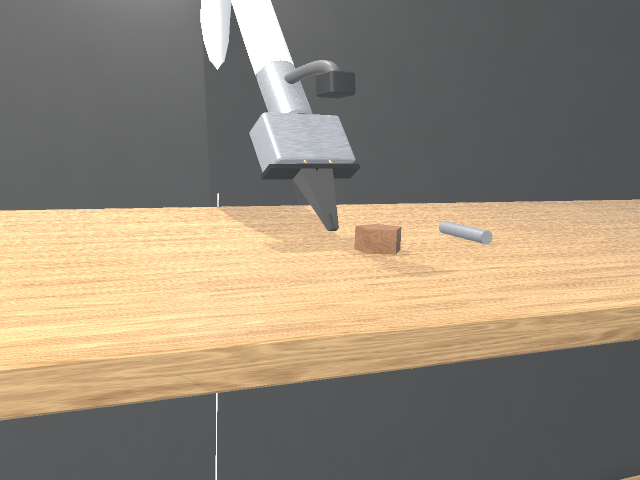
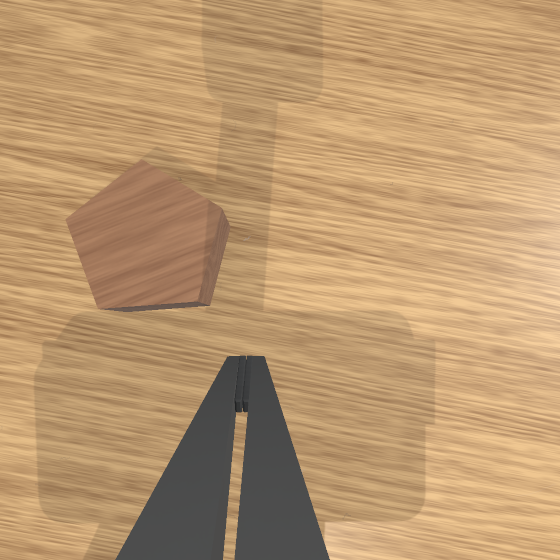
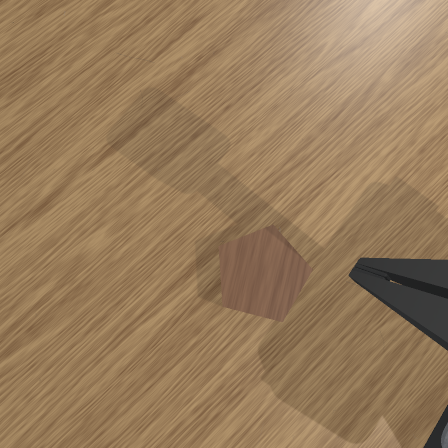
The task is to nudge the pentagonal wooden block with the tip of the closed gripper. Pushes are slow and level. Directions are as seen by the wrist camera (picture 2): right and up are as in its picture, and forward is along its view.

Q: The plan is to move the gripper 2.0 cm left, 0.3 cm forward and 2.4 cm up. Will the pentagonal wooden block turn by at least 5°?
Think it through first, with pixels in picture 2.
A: The push goes from (246, 360) to (187, 285).
In picture 2, it goes mostly up.
The center of mass is at (156, 246). Projected to the push's height, it's at (150, 242).
The push's line passes through the center of mass.
Pushing up, through the center of mass, slides it with almost no turn.
Answer: No.

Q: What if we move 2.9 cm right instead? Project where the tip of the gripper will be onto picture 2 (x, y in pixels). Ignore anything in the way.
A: (336, 360)
